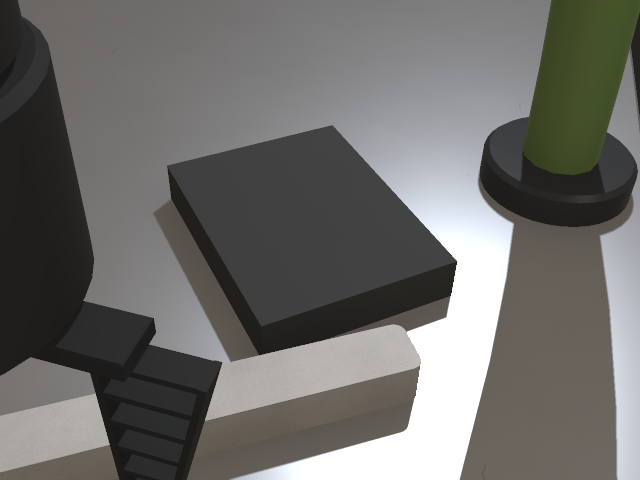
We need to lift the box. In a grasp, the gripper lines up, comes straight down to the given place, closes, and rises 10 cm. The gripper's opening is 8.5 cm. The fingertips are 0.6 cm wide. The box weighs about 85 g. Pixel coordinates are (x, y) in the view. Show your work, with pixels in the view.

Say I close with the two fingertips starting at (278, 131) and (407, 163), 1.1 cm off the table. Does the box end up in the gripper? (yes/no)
Way in: clear.
The fingers overlap it by 1.3 cm from their tips.
They meet a corner or a slope.
That's too steep for friction to hold.
Answer: no
